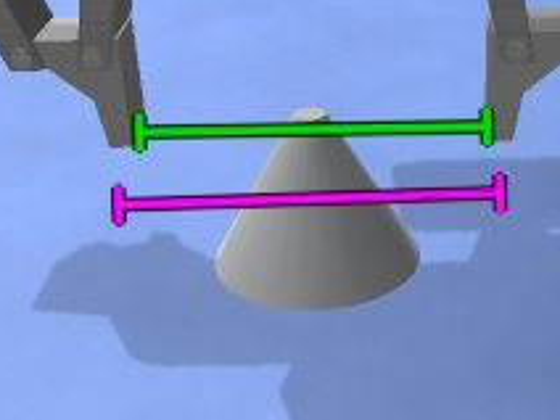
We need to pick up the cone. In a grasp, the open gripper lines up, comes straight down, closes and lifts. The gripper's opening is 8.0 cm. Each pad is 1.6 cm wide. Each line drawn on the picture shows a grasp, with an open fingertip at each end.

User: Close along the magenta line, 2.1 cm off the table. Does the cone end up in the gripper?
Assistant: No
